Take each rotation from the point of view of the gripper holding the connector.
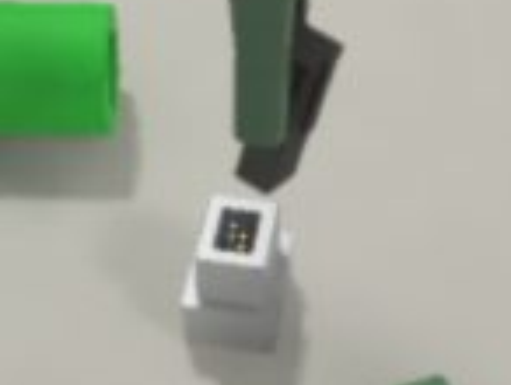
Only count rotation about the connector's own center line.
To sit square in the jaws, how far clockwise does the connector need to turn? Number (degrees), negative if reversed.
-26
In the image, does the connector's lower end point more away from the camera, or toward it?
away
